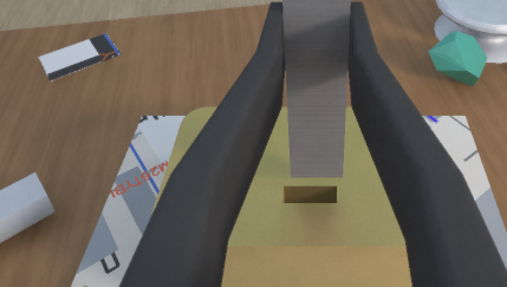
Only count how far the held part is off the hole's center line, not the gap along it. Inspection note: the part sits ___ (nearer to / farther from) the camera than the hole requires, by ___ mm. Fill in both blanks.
Farther from, 2 mm

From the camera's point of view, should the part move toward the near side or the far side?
Toward the near side.

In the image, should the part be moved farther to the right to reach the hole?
No

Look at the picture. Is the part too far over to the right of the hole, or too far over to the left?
right

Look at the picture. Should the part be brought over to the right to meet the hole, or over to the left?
left
